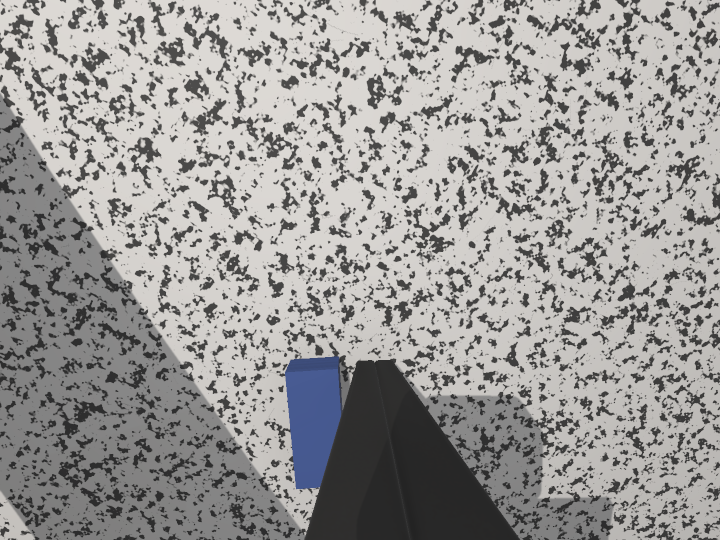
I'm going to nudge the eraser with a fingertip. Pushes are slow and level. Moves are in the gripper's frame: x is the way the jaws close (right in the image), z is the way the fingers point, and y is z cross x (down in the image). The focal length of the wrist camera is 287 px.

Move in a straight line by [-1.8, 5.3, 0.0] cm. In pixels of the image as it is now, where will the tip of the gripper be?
[329, 487]

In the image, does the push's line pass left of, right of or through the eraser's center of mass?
Right of it

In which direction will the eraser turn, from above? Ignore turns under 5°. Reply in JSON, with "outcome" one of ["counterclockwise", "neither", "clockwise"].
{"outcome": "clockwise"}
